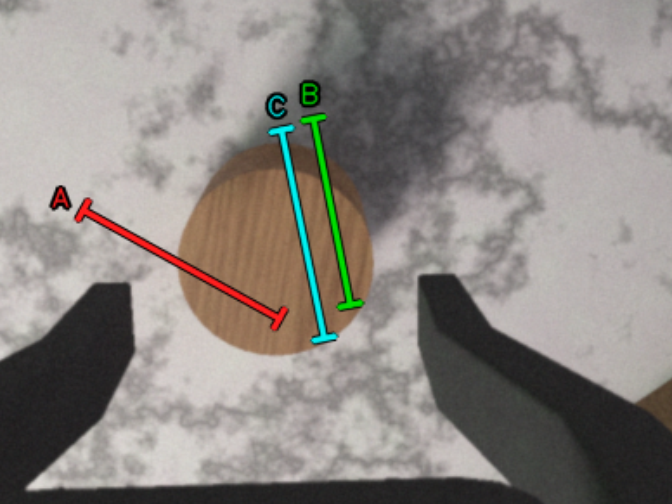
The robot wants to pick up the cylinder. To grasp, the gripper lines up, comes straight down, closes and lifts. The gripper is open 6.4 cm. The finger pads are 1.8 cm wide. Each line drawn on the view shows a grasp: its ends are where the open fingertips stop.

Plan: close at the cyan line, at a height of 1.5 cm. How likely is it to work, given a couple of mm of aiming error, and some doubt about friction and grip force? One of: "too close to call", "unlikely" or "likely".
likely
